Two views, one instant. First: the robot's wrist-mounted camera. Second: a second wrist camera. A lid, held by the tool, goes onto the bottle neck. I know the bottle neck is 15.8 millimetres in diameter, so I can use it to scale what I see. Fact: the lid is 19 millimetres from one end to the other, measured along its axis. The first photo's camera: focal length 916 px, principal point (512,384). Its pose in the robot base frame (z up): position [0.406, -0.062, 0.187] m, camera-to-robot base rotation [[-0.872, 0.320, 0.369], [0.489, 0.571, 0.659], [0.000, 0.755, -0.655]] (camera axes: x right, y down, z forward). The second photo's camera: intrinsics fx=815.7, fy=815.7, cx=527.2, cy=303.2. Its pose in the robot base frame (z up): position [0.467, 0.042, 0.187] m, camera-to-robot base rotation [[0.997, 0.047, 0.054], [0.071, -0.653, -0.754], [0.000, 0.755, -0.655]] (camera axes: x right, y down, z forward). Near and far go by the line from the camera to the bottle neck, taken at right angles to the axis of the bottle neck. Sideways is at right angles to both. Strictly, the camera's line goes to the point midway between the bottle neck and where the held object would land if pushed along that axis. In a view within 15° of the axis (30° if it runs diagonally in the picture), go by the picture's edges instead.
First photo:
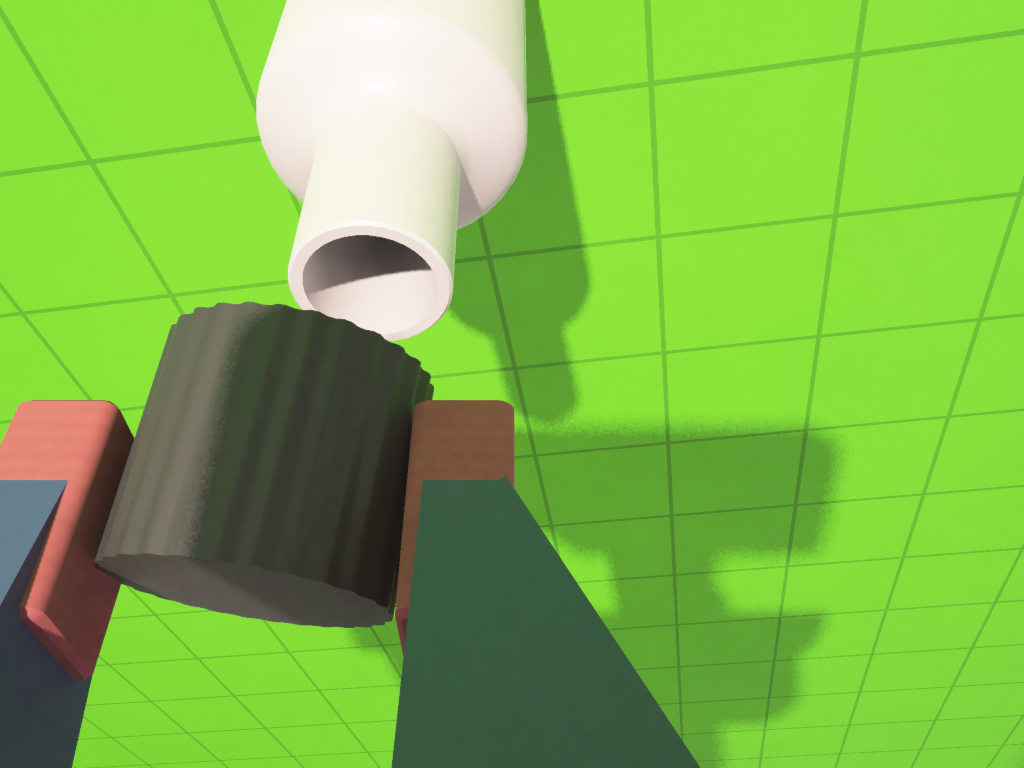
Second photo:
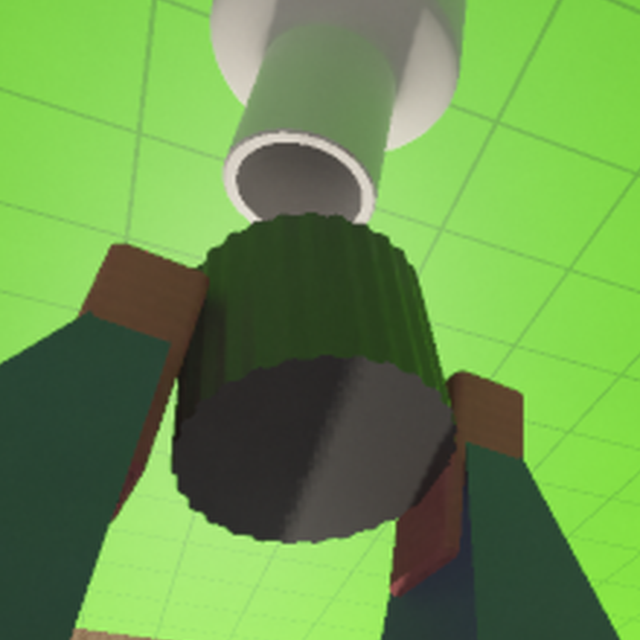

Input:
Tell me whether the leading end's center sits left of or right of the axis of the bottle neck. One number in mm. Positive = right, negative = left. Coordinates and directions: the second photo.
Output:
4
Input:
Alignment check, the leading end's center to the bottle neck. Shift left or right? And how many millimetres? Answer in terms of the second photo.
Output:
Left, 4 mm
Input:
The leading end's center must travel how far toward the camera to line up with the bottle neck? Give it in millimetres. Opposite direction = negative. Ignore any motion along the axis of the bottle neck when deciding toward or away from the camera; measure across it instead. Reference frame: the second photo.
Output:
3
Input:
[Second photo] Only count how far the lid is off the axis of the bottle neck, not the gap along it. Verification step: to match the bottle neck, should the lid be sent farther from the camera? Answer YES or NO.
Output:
NO
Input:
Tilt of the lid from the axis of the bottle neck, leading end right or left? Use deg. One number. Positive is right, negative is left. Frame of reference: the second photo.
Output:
-10
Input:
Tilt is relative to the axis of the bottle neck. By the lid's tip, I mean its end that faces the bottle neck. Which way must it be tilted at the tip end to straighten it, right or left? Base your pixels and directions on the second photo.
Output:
right
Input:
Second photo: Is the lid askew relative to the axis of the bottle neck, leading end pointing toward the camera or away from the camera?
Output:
Away
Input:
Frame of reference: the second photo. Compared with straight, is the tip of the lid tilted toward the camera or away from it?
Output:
The tip is tilted 14° away from the camera.
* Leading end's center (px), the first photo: (304,369)
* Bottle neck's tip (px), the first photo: (370,287)
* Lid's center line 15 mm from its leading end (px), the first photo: (261,540)
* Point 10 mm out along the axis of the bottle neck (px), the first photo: (359,364)
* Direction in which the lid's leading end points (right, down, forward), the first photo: [0.13, -0.90, 0.42]
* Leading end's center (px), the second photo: (308,308)
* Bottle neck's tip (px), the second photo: (300,191)
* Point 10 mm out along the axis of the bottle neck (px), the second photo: (281,260)
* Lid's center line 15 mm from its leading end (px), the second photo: (317,419)
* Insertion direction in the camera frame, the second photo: [0.00, -0.76, 0.66]
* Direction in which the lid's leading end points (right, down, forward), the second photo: [-0.25, -0.62, 0.74]
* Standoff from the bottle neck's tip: 13 mm
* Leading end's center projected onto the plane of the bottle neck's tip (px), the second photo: (328,220)
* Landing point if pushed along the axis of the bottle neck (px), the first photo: (324,270)
